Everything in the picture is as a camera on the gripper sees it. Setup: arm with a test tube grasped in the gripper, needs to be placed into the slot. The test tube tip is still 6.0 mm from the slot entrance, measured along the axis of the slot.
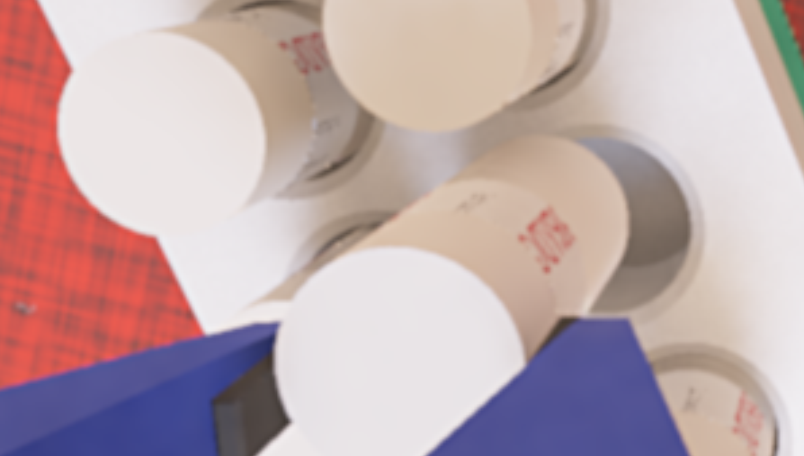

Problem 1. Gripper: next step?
Move the test tube 6 mm right and 2 mm down in the image. Then slide it straight in.

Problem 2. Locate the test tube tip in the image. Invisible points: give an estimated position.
(543, 219)

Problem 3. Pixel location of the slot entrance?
(599, 229)

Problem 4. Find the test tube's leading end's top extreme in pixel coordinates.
(539, 142)

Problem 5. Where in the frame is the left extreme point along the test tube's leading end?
(466, 219)

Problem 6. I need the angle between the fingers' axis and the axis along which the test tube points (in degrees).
0 degrees

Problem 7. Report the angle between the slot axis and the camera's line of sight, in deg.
14 degrees

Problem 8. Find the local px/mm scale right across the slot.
7.7

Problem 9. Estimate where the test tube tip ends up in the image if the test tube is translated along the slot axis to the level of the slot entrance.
(551, 210)

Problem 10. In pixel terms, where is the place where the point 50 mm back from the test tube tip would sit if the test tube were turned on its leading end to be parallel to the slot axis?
(456, 310)

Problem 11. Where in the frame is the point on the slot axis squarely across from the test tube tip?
(592, 238)

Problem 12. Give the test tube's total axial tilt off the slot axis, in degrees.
0 degrees
